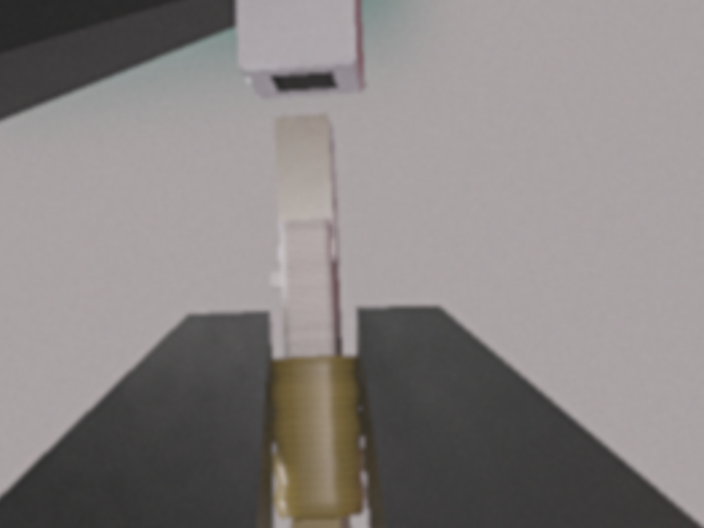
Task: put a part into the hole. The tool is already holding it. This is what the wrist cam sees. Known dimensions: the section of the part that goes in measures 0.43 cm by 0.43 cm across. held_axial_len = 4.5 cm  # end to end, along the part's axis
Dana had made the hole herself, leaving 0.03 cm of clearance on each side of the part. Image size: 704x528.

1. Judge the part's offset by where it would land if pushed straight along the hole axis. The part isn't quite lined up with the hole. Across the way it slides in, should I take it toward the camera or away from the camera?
away
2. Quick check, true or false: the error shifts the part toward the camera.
True
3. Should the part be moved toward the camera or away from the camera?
away from the camera
